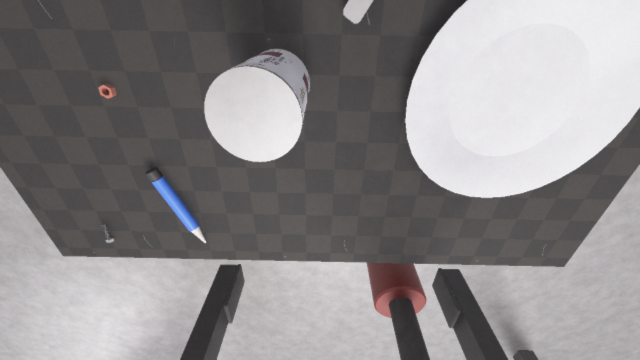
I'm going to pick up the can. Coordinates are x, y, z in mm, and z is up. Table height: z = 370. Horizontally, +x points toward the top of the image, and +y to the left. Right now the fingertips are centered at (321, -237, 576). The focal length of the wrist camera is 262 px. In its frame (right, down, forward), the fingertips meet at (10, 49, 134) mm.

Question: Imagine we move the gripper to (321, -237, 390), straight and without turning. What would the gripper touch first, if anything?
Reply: Nothing
